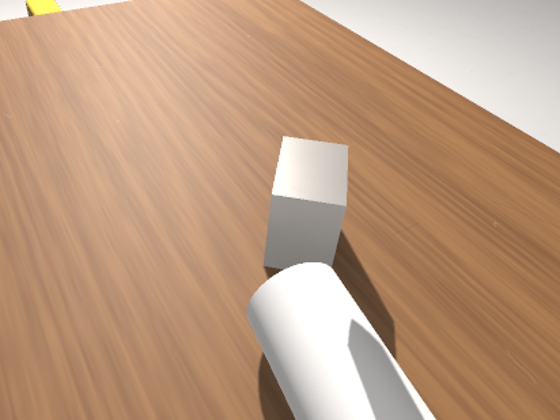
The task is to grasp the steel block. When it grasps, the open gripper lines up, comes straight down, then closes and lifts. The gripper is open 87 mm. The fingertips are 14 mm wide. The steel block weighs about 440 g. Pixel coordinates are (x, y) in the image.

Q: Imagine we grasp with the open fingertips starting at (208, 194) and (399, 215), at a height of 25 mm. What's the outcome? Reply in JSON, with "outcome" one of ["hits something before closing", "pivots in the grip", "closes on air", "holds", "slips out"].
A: {"outcome": "holds"}
